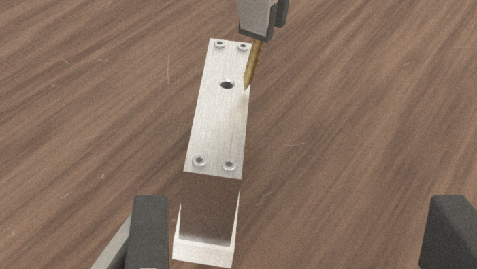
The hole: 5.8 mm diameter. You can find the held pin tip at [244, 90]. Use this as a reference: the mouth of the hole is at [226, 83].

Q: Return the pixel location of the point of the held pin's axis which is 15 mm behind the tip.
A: [251, 64]

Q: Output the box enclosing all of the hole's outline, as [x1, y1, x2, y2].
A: [220, 79, 233, 87]

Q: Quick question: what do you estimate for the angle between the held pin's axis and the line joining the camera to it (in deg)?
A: 53.1°

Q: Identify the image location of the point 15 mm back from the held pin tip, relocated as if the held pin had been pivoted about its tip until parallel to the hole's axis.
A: [248, 64]

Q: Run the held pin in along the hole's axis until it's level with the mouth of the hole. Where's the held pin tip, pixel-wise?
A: [244, 92]

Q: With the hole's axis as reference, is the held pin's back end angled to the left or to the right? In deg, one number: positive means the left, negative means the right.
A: -5.3

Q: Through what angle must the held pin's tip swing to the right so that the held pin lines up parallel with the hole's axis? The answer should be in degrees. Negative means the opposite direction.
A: 5.3

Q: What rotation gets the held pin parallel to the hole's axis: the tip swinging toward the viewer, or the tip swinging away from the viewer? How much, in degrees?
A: away, 1.9°

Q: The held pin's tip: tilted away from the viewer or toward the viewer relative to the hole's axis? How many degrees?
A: toward, 1.9°

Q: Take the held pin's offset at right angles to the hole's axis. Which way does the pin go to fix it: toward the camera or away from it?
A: Away from the camera, 4.4 mm.

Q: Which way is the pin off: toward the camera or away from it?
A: Toward the camera, 4.4 mm.

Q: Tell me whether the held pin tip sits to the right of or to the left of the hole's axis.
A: right
